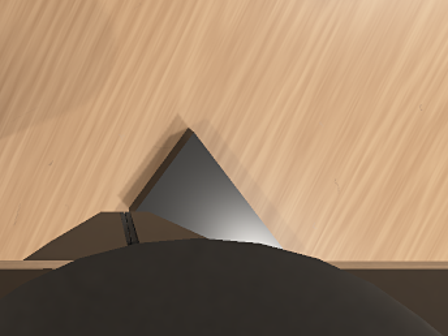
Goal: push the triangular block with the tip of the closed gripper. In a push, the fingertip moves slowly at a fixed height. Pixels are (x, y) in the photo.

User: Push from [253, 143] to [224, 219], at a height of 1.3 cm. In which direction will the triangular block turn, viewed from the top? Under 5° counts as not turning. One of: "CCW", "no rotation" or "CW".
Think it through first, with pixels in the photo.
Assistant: In the photo, it goes mostly down.
The center of mass is at [206, 204].
The push's line passes right of the center of mass.
Pushing down, right of the center of mass, turns it clockwise.
Answer: CW
